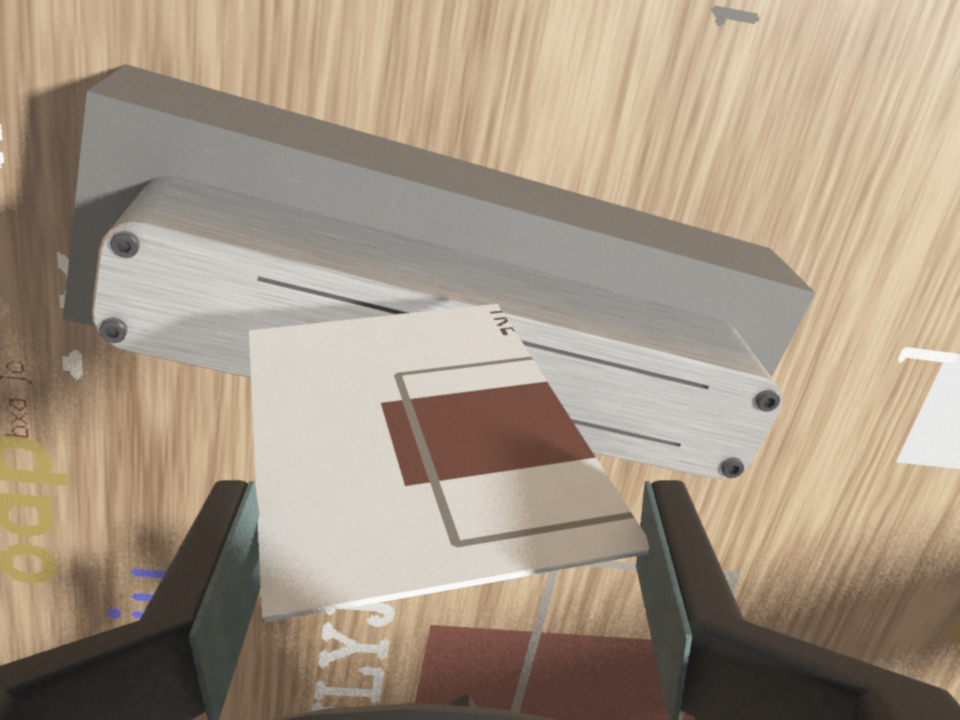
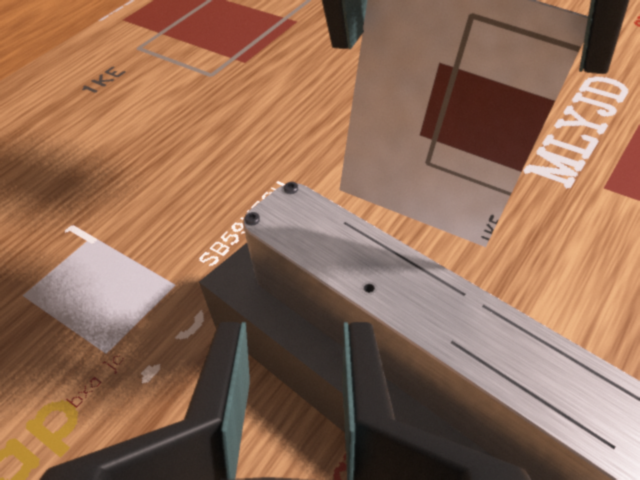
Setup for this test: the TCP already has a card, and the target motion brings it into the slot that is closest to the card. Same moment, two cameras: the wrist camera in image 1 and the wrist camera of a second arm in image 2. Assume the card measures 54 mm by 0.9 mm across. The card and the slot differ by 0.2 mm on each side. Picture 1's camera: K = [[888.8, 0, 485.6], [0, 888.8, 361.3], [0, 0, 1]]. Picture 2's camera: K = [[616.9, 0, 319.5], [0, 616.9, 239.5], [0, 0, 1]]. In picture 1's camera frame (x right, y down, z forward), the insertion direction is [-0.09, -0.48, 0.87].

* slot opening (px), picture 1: [373, 306]
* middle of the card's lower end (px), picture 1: [377, 318]
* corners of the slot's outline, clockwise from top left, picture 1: [262, 277], [479, 329], [477, 334], [261, 281]
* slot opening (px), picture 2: [401, 256]
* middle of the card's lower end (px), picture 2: [410, 217]
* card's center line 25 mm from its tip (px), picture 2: [426, 166]
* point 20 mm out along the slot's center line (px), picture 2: [402, 218]
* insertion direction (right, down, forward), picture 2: [0.07, 0.66, 0.75]
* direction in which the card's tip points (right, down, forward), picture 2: [-0.08, 0.61, 0.79]
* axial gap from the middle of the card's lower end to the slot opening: 16.5 mm
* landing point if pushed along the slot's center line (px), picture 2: [409, 248]
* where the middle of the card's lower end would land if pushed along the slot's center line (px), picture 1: [378, 287]
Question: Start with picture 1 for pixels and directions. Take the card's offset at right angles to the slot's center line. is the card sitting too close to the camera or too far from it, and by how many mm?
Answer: too close to the camera, 4.9 mm
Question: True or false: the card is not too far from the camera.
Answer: True
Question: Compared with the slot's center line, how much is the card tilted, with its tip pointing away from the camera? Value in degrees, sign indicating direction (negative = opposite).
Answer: 1
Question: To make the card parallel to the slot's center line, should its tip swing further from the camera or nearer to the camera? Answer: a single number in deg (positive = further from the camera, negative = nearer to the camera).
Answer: -1
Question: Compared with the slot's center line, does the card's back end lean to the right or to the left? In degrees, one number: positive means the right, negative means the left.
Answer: 9
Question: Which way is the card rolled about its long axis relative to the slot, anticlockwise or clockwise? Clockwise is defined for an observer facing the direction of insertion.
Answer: anticlockwise
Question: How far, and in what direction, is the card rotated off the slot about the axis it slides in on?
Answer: 18 degrees counterclockwise
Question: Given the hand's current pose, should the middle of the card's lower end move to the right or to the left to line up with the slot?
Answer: left
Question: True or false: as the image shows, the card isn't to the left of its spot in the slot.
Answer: True
